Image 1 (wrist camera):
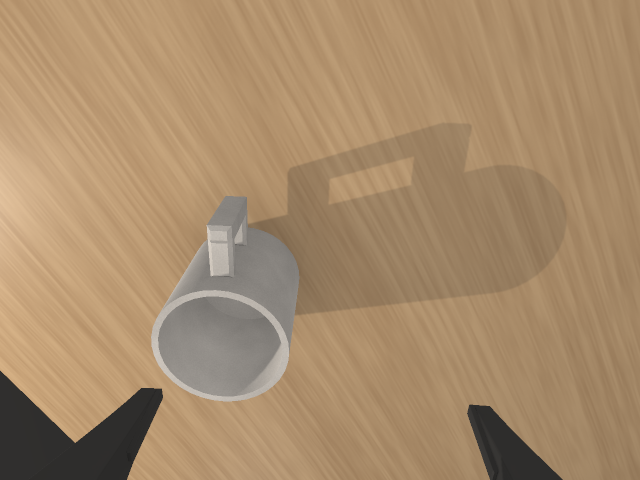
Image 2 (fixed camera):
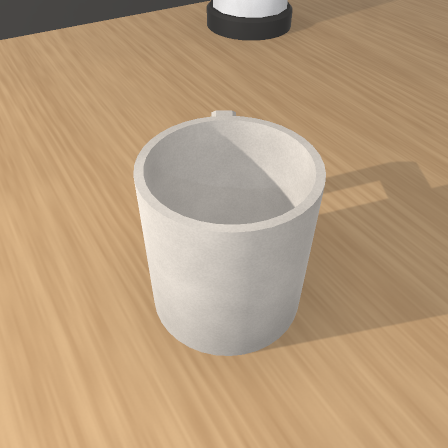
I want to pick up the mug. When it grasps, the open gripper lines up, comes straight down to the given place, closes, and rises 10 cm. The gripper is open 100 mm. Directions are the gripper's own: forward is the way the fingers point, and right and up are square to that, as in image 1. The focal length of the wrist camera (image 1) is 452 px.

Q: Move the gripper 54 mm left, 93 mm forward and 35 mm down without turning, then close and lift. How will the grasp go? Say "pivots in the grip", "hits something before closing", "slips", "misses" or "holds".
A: holds
